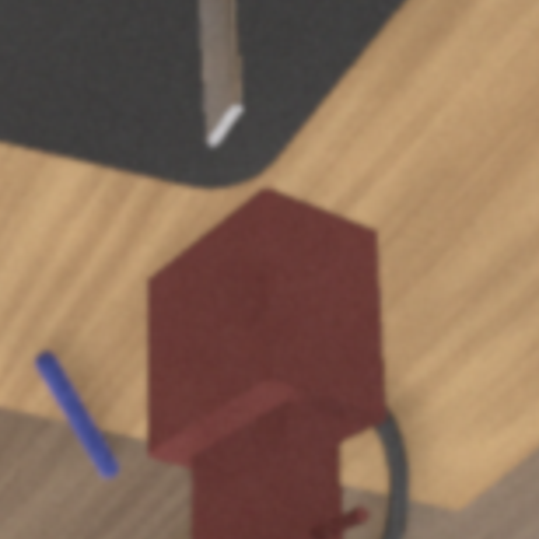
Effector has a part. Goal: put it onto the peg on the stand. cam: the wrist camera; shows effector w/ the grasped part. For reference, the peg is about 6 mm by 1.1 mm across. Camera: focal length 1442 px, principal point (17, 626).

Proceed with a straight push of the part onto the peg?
No. Swing the part's rear end 2.3° to the right and 2.4° toward the viewer, pivoting on its leading end. Roll it 9.6° anticlockwise, as seen from its rear end. Shift the part 2.4 mm to the left and 3.5 mm away from the viewer. Then push it straight on.
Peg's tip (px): (224, 127)
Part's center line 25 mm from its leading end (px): (264, 515)
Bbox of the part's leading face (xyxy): [143, 182, 382, 316]
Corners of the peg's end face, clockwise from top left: (233, 107), (244, 109), (215, 147), (205, 145)
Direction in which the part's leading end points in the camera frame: [0.03, -0.95, 0.30]
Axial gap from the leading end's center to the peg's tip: 17.0 mm
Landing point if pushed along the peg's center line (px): (248, 100)
